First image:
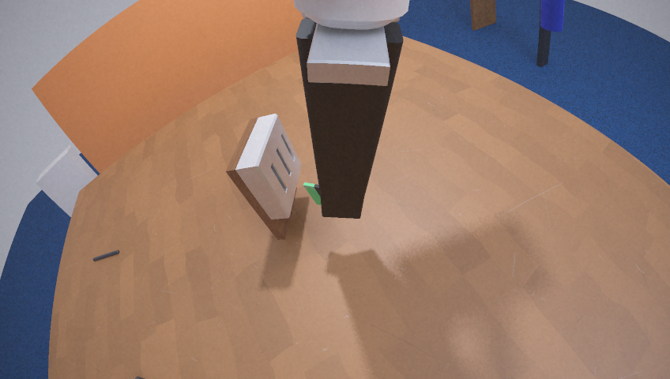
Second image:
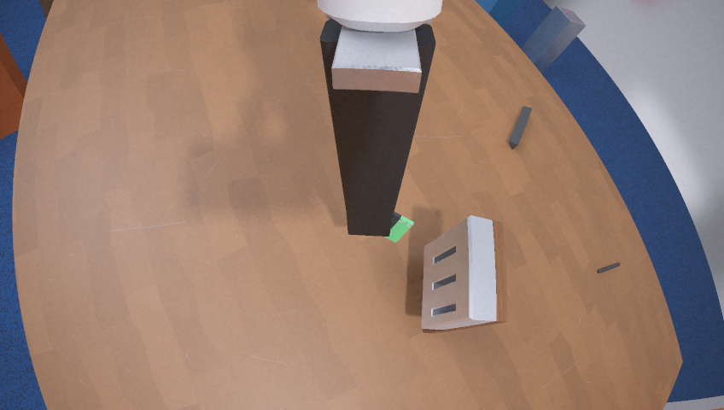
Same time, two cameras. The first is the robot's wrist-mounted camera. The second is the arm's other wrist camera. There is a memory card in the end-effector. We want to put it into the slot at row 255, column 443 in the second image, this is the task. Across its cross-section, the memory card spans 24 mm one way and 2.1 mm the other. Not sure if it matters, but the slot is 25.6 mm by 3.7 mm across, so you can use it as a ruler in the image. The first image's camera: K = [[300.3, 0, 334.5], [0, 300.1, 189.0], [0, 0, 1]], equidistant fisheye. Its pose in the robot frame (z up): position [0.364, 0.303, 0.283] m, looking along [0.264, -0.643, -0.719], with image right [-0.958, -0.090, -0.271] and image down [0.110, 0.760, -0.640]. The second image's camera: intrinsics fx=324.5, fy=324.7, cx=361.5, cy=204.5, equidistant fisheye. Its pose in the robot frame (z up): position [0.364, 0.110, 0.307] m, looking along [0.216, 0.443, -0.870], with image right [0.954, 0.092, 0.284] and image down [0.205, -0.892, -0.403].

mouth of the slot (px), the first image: (279, 178)
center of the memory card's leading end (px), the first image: (310, 193)
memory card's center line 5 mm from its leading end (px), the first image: (317, 195)
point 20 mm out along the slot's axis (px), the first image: (306, 174)
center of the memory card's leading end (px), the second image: (404, 233)
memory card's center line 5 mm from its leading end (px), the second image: (397, 229)
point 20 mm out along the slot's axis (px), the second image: (412, 249)
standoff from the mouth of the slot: 2.3 cm
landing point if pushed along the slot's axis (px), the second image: (438, 239)
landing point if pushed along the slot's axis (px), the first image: (279, 197)
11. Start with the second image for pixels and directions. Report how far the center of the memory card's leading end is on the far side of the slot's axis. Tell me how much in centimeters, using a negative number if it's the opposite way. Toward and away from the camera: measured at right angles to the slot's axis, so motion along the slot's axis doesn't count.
1.0
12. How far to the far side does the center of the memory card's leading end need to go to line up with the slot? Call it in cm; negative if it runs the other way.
-1.0
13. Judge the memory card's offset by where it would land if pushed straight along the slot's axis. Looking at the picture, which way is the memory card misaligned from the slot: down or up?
Up
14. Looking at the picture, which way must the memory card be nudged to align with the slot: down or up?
Down
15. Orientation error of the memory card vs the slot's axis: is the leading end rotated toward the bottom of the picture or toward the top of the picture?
down
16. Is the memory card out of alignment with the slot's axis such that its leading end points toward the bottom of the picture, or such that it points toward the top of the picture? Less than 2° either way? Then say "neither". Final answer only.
down
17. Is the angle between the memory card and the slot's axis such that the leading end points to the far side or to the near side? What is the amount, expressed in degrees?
near side, 8°
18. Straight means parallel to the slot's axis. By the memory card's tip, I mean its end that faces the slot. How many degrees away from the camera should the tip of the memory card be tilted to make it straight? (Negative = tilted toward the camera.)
8°
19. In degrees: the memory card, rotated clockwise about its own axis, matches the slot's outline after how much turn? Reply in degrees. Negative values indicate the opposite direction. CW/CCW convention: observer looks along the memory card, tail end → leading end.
7
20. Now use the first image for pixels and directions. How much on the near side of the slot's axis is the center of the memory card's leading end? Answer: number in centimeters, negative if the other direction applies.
0.3
